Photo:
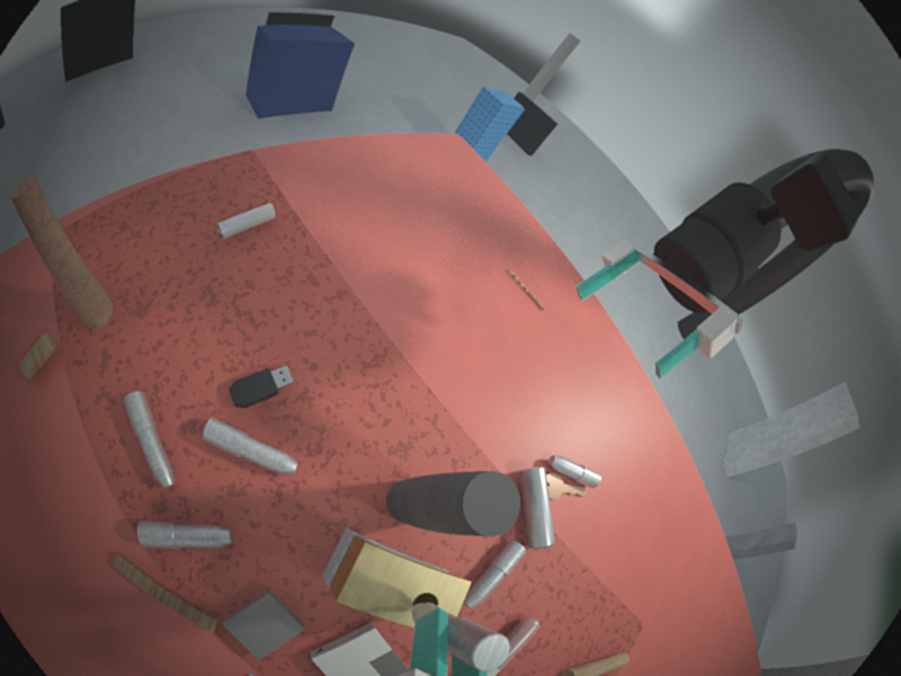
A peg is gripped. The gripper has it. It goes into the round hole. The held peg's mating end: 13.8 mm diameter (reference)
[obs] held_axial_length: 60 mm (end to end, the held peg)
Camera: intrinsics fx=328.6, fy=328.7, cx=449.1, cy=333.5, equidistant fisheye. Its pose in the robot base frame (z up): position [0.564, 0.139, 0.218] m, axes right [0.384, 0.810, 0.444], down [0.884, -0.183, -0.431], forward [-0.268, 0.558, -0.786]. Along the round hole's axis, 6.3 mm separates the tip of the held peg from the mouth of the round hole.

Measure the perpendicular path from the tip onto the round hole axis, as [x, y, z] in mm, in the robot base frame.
[1.8, 6.0, 0.0]
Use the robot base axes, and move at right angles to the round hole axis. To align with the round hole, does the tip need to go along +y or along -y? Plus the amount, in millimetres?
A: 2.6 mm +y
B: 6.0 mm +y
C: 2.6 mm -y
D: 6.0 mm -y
B
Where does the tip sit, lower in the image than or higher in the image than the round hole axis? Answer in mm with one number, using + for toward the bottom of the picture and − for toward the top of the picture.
0.9
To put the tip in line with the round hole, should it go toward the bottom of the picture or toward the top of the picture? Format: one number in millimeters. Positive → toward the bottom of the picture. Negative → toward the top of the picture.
-0.9
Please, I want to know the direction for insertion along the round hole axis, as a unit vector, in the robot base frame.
[0.00, 0.00, -1.00]
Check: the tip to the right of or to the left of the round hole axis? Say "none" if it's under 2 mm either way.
Left
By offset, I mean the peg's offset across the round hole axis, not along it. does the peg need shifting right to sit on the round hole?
yes
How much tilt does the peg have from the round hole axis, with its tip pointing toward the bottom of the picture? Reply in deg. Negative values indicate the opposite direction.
1
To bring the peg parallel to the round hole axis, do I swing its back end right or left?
Left
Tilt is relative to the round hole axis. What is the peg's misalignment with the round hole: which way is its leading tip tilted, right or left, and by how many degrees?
Left, 3 degrees
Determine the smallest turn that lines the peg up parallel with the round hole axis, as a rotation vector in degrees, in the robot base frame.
[3, -1, 0]
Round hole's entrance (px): (425, 604)
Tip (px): (419, 610)
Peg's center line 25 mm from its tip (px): (443, 626)
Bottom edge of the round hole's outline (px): (425, 616)
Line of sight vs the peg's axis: 30°
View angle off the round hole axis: 29°
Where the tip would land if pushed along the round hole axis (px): (414, 607)
